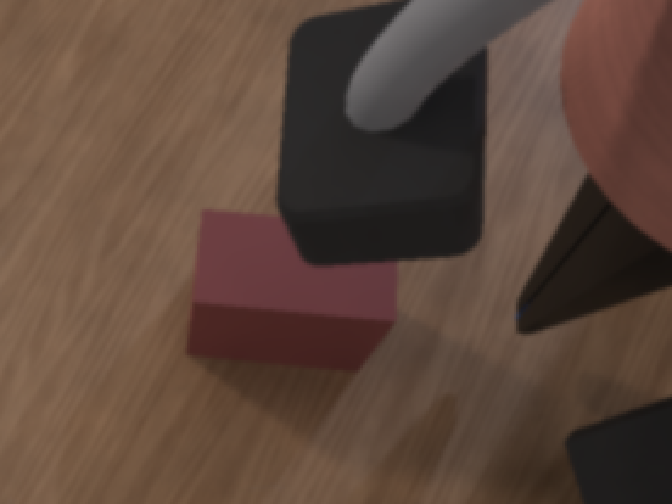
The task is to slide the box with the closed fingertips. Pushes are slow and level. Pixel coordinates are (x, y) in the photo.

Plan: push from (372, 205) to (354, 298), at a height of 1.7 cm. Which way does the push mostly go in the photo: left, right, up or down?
down

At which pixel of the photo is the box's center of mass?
(285, 295)

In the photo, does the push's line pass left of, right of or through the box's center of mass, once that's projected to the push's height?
Right of it

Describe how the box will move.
It slides, and turns clockwise by about 30° (seen from above).
